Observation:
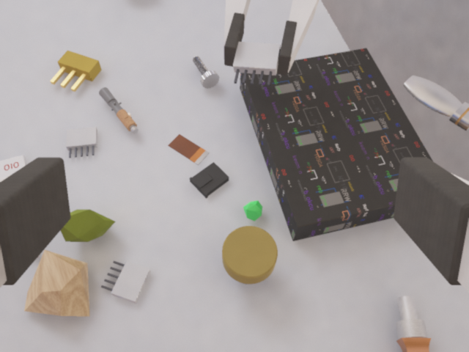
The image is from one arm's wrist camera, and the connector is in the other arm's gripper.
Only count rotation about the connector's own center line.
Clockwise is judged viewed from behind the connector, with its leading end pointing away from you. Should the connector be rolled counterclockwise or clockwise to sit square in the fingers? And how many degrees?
Counterclockwise, 7°

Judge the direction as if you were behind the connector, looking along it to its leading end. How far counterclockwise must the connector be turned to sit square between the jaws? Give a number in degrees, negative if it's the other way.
+7
